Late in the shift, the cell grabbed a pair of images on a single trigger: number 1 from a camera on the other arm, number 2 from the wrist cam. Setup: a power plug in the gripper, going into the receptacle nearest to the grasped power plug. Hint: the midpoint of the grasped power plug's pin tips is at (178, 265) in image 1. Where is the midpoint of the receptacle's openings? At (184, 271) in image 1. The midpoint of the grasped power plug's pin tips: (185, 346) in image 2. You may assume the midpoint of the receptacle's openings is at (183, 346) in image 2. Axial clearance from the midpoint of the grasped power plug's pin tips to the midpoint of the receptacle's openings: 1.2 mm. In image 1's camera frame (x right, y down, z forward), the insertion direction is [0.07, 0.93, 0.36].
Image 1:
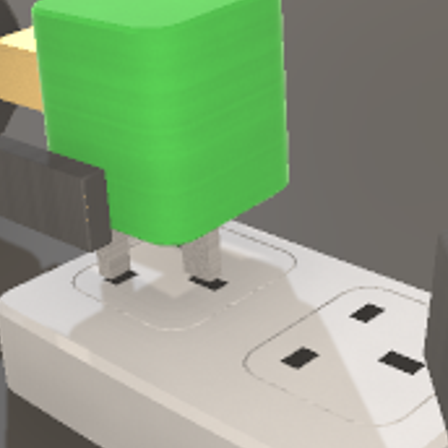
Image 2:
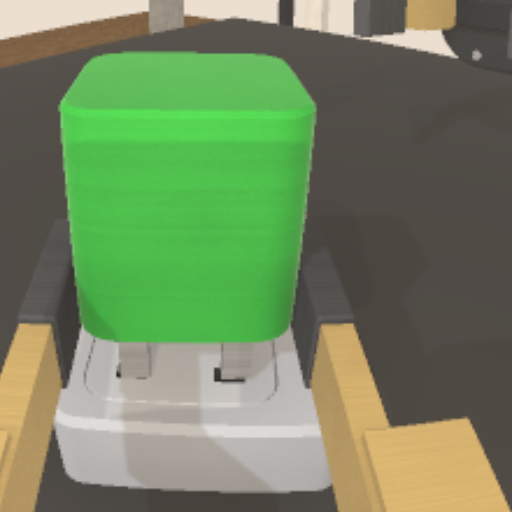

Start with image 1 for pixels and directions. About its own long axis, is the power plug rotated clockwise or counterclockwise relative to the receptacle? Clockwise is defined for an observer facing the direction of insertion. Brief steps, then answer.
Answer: Across its lower end, its midline runs from (142, 252) to (216, 280)
Matched to the receptacle, that would run from (144, 251) to (214, 281)
So it's rolled about 3° counterclockwise
=> counterclockwise

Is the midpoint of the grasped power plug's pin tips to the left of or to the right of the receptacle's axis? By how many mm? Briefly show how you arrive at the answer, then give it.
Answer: Lower end at (178, 265), receptacle at (184, 271)
Gap along the axis ≈ 1.2 mm
Pushed straight in, it lands at (178, 270)
Its miss has a component of 5.7 px left
Scale that way ≈ 4.37 px/mm
Offset = 5.7 / 4.37 = 1.3 mm
=> 1.3 mm left
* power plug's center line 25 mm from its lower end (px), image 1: (170, 166)
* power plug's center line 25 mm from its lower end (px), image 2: (186, 258)
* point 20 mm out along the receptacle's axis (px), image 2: (183, 278)
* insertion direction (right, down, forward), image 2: [0.00, 0.91, 0.40]
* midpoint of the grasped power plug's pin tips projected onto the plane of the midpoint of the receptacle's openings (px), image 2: (185, 349)
